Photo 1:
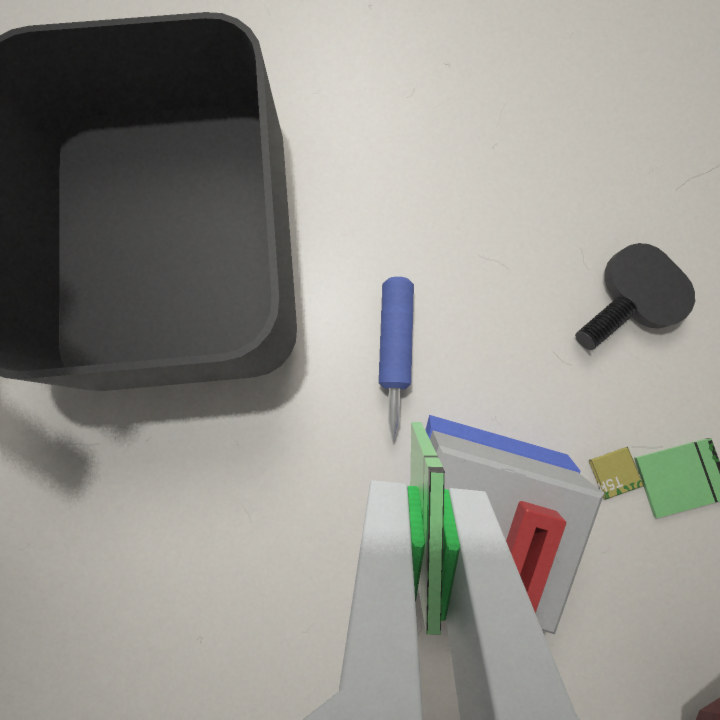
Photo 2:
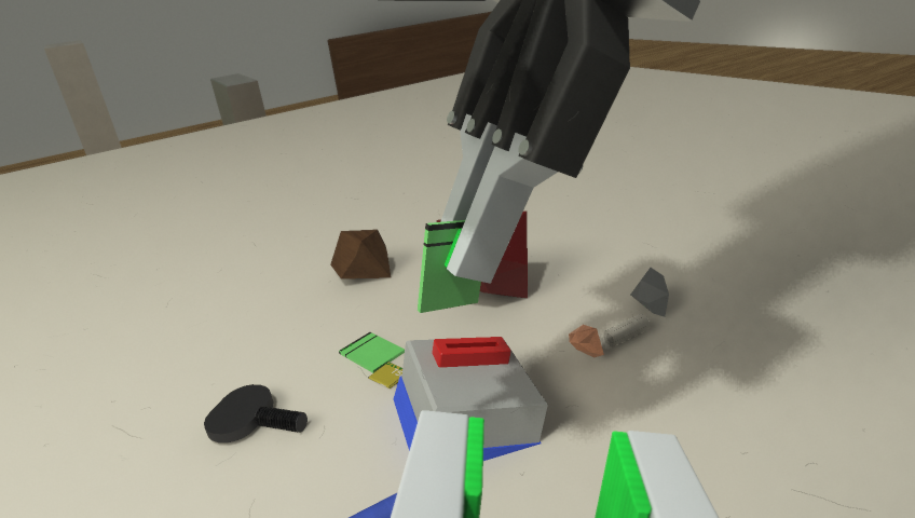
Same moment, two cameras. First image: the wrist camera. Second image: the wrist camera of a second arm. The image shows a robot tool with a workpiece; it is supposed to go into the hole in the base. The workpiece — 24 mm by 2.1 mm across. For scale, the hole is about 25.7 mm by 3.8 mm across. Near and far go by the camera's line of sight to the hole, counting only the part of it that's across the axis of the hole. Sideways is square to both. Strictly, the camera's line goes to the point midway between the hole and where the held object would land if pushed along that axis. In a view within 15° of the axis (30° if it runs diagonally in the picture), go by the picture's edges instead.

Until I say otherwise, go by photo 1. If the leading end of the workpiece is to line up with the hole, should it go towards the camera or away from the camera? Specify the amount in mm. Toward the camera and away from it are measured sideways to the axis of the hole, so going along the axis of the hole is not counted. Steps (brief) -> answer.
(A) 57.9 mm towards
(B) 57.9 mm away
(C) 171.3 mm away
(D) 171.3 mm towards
Photo 1: leading end at (415, 478), hole at (529, 566)
Photo 2: leading end at (448, 306), hole at (472, 344)
Let g be the gap along the axis, d the offset away from photo 1's camera, and s the offset to the right in photo 1
s ≈ -16.8 mm
In photo 1 it looks -23.9 mm out along the axis: 0.54 g + 0.84 d + 0.08 s = -23.9
In photo 2 it looks 11.6 mm out along the axis: 0.86 g + 0.45 d + 0.23 s = 11.6
Solving: g = 48.3 mm, d = -57.9 mm
Answer: B
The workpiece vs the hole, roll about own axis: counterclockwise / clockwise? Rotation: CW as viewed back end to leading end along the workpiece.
counterclockwise
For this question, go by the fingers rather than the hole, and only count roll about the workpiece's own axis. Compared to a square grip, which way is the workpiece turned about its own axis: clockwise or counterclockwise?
counterclockwise
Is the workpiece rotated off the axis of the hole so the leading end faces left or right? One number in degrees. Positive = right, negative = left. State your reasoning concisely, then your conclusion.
Leading end at (415, 478)
30 mm back along its center line: (433, 547)
If it were straight, that would be at (428, 549)
The difference has a component of 5.5 px right
At about 6.86 px/mm, that's 5.5 / 6.86 = 0.8 mm
Its back end leans asin(0.8 / 30) = 2° that way, so its leading end points left
Answer: -2
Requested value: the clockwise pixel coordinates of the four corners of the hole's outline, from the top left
(536, 527), (548, 531), (523, 604), (511, 601)
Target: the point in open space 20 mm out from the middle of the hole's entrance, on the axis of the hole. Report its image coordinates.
(552, 605)
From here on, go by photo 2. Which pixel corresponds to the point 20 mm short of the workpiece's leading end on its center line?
(454, 254)
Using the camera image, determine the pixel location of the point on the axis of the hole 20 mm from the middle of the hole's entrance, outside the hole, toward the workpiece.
(478, 307)
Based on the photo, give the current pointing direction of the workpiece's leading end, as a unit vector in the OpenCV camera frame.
[-0.11, 0.92, 0.37]
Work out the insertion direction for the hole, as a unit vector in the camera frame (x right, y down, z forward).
[-0.13, 0.91, 0.39]
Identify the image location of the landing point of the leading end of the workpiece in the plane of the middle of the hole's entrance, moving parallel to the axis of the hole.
(432, 417)
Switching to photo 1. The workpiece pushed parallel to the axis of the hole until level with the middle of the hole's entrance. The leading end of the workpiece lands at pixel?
(405, 425)
